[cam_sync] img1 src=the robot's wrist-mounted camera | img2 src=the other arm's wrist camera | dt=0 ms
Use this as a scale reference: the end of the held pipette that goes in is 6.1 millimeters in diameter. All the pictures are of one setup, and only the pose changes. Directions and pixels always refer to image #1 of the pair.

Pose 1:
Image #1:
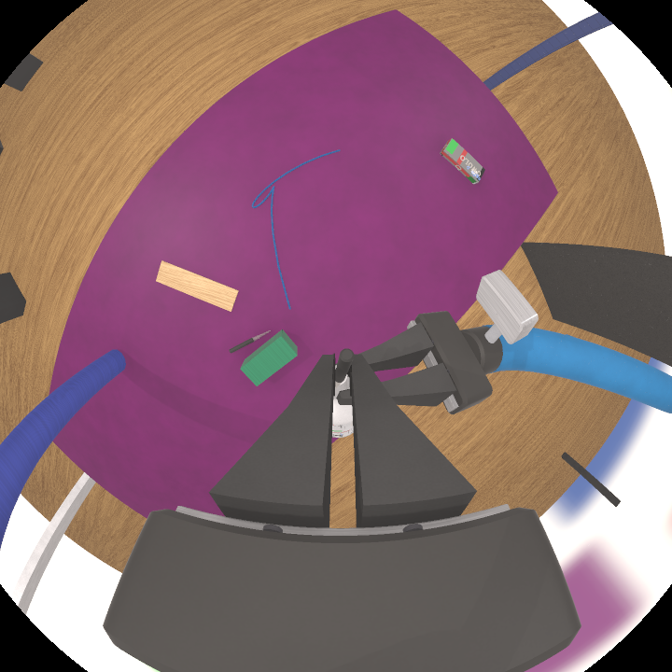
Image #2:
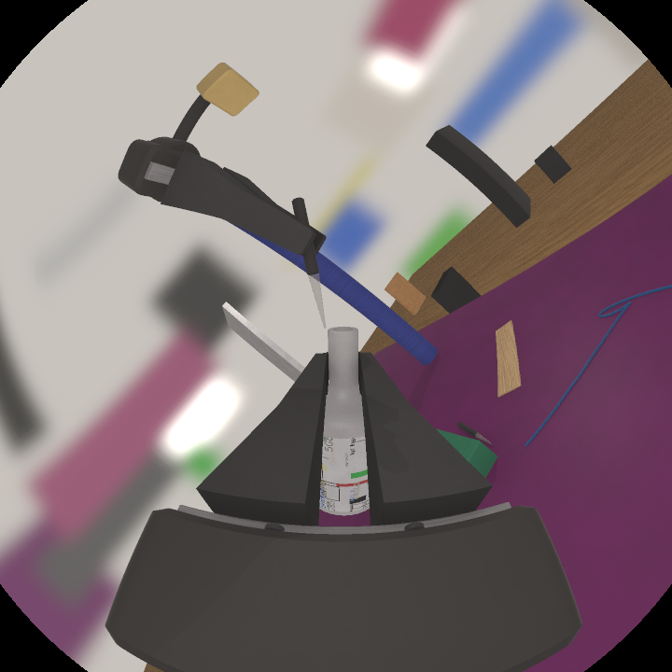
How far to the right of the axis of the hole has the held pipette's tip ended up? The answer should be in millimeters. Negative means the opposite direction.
-1
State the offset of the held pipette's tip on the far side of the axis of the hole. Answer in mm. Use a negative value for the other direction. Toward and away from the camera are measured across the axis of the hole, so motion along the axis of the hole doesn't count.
-11
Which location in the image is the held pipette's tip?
(335, 387)

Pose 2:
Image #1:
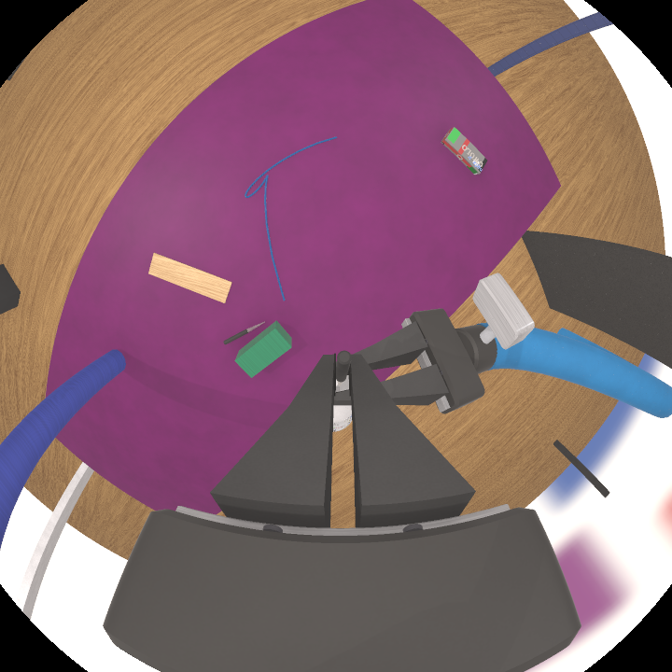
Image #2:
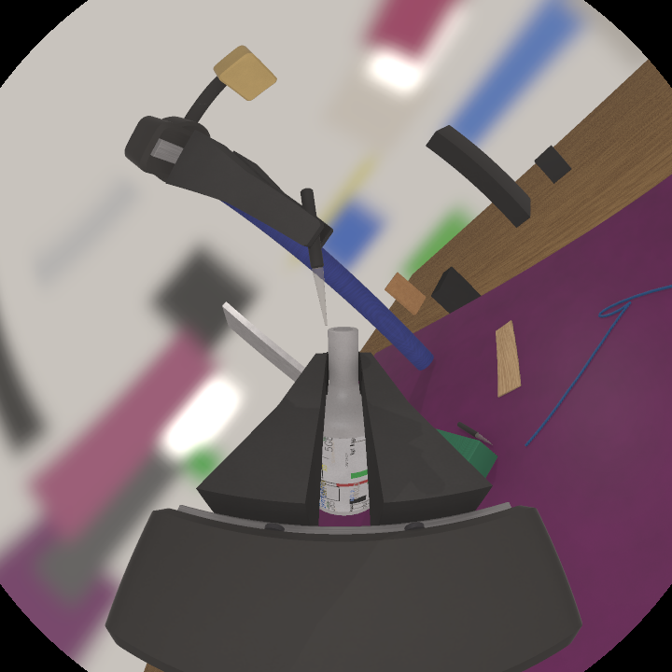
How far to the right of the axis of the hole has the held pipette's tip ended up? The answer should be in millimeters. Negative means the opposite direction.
7
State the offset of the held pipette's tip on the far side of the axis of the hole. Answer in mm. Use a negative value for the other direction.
-7
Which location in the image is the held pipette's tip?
(339, 385)
